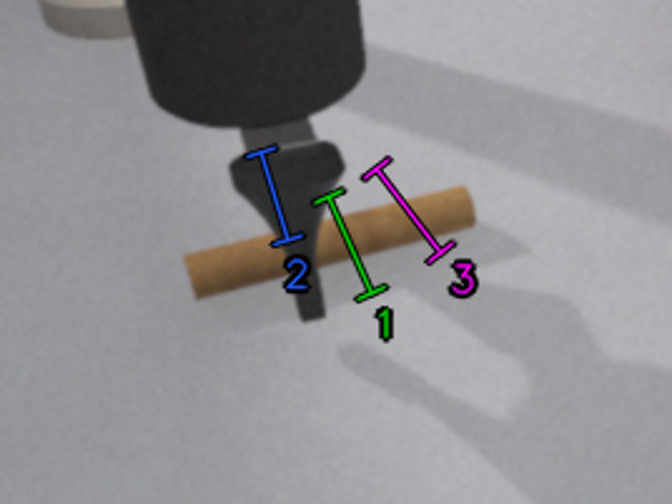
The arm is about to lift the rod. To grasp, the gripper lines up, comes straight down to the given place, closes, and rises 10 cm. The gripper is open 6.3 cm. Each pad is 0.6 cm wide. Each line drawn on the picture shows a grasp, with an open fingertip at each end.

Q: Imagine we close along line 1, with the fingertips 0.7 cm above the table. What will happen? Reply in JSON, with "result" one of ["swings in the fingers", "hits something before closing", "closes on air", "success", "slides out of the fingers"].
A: {"result": "success"}
